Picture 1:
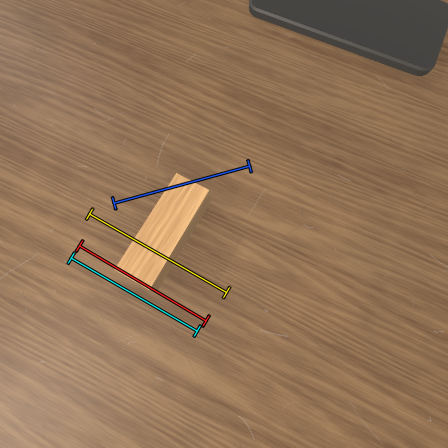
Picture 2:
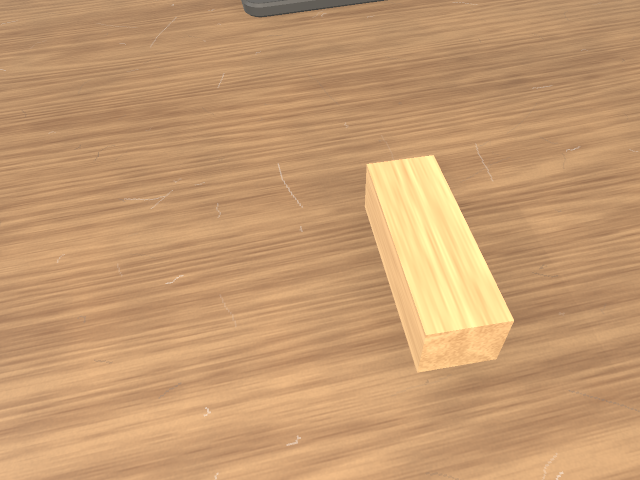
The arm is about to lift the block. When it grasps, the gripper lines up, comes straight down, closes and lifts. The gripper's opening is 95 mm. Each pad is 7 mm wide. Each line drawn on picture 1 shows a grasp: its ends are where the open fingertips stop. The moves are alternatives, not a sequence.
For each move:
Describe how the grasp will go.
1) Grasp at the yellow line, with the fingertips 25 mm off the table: The fingers miss it, and close on air.
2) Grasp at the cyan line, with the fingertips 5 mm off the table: The fingers miss it, and close on air.
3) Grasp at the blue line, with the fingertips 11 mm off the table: It slips out as the fingers close.
